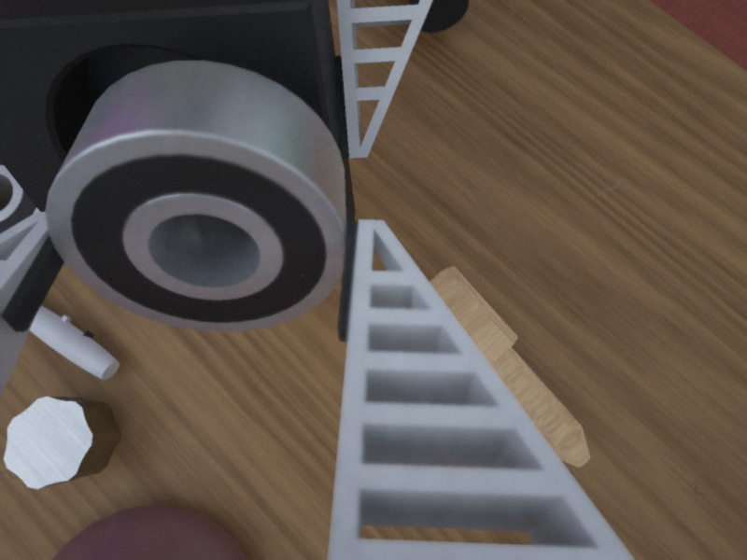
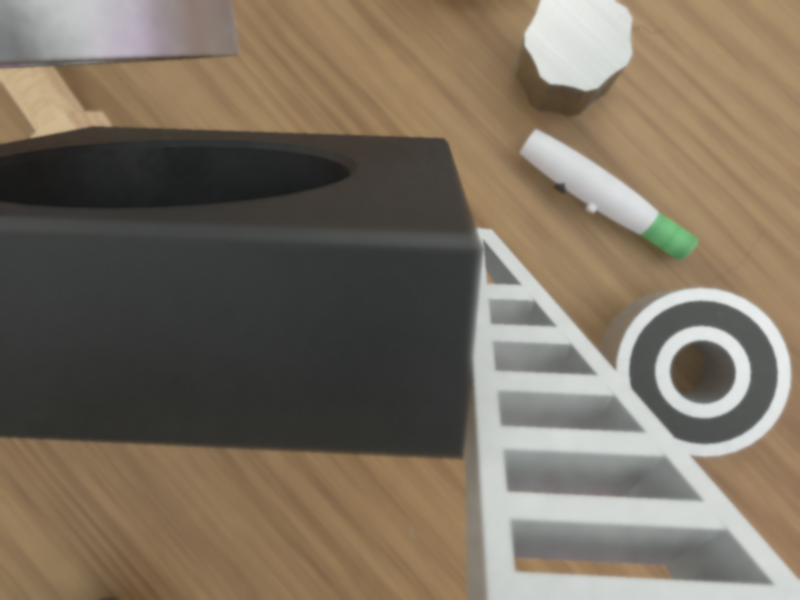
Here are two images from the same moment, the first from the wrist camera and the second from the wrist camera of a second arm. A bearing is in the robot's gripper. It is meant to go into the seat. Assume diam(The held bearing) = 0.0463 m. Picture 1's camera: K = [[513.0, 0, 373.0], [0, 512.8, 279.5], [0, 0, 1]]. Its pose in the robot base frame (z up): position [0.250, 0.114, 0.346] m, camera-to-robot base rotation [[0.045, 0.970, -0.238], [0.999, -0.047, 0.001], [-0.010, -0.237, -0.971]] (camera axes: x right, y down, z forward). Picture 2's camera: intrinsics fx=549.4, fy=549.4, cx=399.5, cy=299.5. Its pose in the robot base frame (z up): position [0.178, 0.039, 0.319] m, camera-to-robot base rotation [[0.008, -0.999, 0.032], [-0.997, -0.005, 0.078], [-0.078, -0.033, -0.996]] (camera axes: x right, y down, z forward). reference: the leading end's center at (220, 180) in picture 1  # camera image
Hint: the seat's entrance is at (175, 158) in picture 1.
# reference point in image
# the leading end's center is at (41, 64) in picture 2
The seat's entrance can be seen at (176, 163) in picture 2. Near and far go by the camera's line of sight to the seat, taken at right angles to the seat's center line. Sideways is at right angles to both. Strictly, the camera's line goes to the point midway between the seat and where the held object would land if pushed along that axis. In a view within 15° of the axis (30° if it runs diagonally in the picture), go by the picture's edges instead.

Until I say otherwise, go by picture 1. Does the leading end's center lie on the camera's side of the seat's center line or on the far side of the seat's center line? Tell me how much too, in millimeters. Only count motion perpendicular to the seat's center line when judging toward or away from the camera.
Camera's side, 10.2 mm
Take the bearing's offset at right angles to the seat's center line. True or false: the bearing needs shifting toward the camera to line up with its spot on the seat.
False
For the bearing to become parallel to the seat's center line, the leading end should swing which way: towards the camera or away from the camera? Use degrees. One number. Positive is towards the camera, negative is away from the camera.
3
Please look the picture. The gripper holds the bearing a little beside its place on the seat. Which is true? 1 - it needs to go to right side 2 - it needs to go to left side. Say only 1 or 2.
2
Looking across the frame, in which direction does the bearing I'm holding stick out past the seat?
To the right.
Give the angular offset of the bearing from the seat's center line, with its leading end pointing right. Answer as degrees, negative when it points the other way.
-3
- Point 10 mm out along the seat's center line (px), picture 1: (161, 191)
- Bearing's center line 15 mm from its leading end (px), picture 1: (208, 238)
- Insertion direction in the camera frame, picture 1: [0.02, -0.78, 0.63]
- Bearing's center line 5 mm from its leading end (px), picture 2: (28, 17)
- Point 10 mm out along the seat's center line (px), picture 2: (166, 83)
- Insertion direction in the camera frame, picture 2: [-0.03, 0.92, 0.40]
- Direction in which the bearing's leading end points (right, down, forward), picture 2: [0.05, 0.91, 0.40]
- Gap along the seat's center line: 11.9 mm
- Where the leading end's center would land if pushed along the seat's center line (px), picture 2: (63, 164)
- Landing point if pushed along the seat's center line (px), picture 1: (232, 141)
